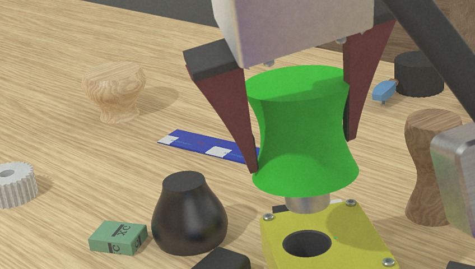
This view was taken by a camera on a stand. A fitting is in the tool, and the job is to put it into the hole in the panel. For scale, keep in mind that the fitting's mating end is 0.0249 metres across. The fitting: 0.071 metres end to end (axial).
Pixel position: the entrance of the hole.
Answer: x=306, y=243

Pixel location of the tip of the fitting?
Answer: x=307, y=203

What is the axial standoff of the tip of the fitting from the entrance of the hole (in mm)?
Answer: 31

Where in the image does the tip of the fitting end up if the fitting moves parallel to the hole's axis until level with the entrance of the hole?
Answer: x=310, y=251

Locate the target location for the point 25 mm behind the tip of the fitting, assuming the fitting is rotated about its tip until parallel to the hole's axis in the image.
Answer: x=305, y=163

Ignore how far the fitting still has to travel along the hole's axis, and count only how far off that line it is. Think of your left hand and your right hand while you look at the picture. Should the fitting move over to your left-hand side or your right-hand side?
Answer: It should move over to the left-hand side.

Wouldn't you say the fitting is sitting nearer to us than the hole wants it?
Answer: Yes

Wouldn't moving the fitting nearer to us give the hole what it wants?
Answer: No

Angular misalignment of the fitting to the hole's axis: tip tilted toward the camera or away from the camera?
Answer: toward

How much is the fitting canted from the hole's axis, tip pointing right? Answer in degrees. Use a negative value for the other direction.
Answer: 1
